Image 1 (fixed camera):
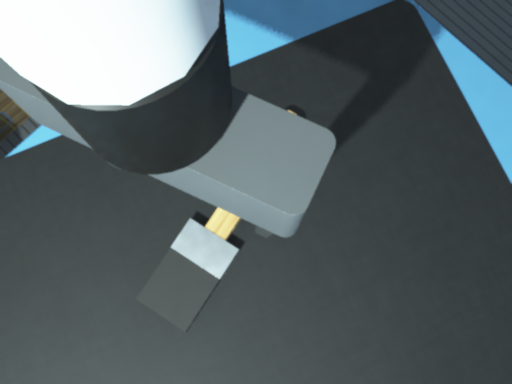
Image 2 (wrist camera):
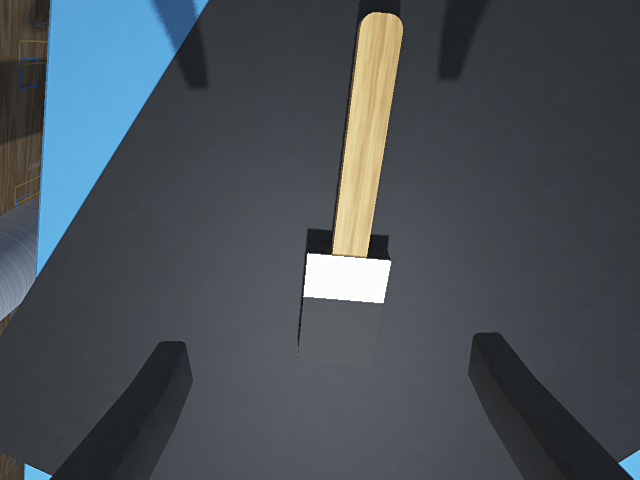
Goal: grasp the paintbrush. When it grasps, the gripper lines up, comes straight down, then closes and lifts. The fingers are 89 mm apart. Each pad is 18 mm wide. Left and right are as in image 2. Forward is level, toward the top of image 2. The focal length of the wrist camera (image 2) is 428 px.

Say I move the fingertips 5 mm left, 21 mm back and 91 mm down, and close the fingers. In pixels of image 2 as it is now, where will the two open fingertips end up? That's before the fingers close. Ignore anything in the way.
[233, 279] and [400, 274]

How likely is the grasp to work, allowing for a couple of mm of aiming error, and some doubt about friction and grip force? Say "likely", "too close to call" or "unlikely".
too close to call
